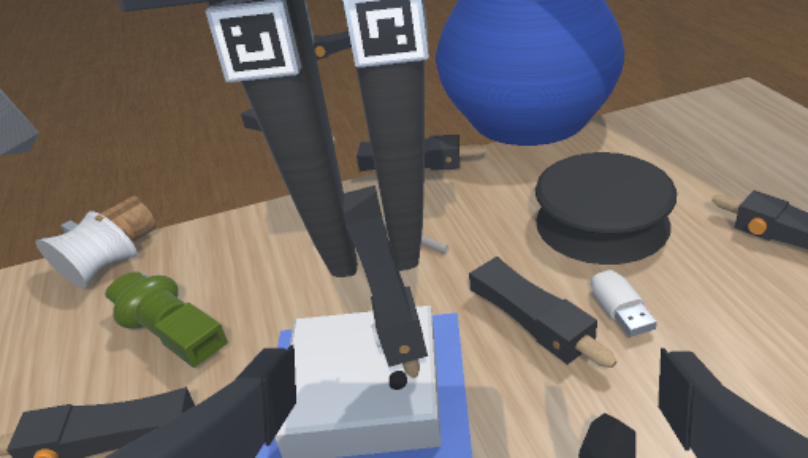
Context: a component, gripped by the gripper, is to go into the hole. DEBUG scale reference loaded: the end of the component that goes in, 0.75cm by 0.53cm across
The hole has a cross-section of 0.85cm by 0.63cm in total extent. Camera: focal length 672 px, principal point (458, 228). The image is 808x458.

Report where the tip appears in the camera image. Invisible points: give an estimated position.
(414, 374)
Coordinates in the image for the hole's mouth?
(397, 380)
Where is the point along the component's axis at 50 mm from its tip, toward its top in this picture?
(379, 264)
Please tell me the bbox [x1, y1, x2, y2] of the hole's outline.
[388, 370, 406, 389]
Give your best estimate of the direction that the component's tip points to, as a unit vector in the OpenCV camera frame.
[0.17, 0.78, 0.60]
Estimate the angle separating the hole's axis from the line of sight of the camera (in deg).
41 deg
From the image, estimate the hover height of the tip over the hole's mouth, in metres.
0.002 m
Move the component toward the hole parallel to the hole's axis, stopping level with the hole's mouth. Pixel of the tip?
(414, 377)
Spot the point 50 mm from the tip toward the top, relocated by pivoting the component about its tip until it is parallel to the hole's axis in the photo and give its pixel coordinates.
(396, 262)
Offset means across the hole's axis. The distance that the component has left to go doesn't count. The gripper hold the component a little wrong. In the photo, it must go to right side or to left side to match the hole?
Left side
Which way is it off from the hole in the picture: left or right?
Right
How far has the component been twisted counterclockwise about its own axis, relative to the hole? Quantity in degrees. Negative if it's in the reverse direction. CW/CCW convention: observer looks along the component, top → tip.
+8
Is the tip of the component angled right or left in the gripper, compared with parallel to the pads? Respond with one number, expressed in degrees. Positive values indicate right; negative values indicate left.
+4
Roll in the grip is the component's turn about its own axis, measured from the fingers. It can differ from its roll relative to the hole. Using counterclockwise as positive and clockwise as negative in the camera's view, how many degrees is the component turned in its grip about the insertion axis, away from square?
+9°
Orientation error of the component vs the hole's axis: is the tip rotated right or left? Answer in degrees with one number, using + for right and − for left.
+6
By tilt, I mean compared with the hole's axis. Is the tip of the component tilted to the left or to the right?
The tip is tilted to the right.
